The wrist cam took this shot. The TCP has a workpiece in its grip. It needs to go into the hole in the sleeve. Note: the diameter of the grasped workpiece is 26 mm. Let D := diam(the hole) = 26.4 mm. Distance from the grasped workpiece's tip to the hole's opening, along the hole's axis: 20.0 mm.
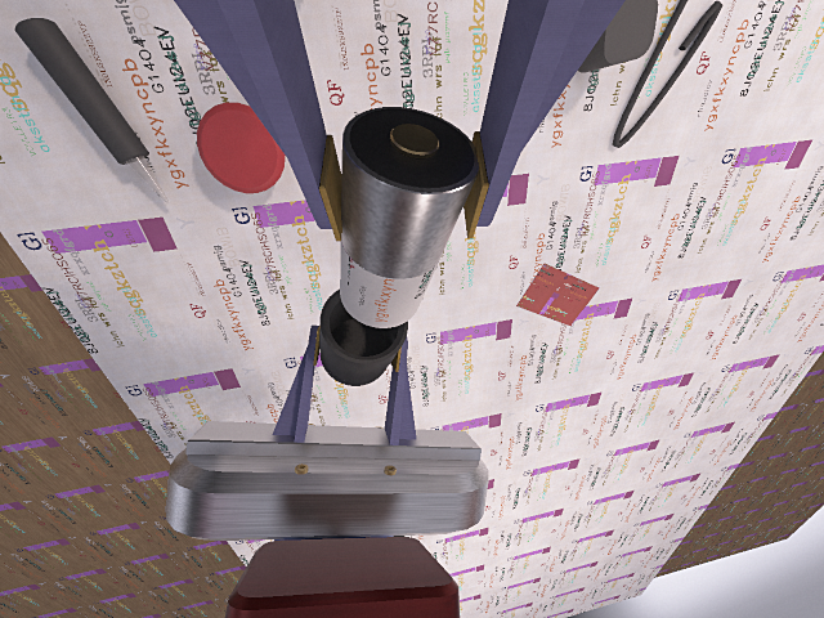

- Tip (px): [380, 292]
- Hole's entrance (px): [365, 321]
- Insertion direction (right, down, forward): [-0.23, 0.44, 0.87]
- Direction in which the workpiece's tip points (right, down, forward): [-0.17, 0.50, 0.85]
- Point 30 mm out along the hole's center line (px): [378, 278]
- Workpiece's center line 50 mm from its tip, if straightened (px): [428, 156]
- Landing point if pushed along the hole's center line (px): [371, 318]

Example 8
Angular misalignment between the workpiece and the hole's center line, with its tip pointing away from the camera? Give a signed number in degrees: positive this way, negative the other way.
-2

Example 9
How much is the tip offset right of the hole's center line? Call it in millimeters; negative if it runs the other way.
2.0

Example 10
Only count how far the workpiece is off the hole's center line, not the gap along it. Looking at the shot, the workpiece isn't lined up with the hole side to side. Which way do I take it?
Left

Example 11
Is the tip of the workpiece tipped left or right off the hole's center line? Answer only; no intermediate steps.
Right

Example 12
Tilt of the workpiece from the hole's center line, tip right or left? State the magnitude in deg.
Right, 4°

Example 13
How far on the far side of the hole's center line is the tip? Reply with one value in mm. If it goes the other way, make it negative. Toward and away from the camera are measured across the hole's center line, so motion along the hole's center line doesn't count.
1.8

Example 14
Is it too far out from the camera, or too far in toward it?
Too far out from the camera, 1.8 mm.
